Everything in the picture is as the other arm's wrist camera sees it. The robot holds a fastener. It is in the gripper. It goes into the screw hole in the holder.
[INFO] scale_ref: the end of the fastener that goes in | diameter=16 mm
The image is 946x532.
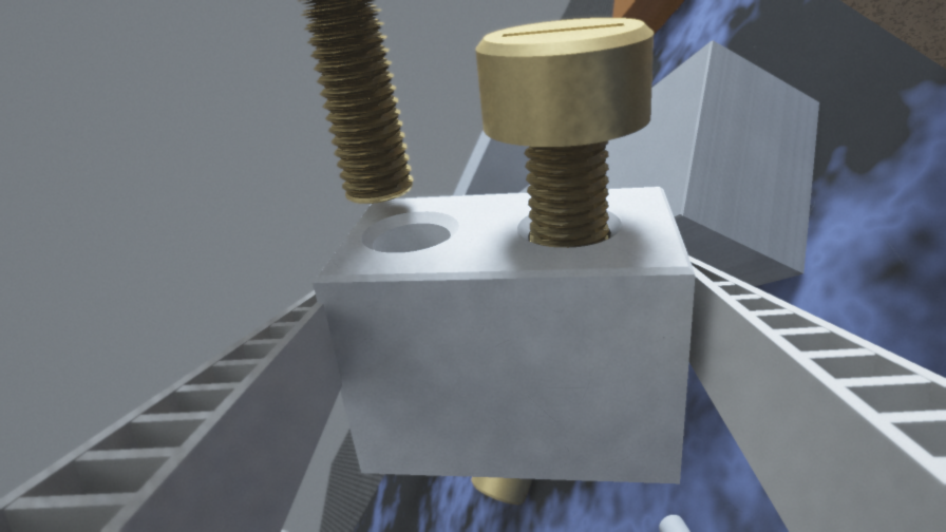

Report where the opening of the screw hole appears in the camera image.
(410, 230)
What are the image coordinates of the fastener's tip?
(379, 191)
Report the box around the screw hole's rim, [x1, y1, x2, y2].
[371, 214, 449, 248]
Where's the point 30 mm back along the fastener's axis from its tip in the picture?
(350, 53)
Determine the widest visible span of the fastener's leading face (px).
64 px
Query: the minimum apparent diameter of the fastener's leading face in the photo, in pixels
22 px
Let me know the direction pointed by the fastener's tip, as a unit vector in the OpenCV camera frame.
[0.13, 0.88, 0.46]
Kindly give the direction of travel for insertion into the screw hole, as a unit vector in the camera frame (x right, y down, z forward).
[0.10, 0.88, 0.46]
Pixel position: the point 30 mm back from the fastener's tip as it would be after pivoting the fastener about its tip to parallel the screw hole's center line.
(354, 53)
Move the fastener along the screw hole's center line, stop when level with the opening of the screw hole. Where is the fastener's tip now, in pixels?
(383, 209)
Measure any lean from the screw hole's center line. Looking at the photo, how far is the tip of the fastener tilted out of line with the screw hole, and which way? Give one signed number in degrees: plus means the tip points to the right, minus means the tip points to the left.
2°
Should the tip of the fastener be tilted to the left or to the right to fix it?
The tip should be tilted to the left.
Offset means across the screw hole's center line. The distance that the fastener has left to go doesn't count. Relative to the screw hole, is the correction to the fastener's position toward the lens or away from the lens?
Toward the lens
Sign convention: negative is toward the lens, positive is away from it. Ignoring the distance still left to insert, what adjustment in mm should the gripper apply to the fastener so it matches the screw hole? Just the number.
-15
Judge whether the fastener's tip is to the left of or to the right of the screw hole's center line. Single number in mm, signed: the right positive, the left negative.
-5
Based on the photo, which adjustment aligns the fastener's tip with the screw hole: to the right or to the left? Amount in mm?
Right, 5 mm
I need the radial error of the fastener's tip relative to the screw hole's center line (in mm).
15 mm
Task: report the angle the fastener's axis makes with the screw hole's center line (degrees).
2 degrees
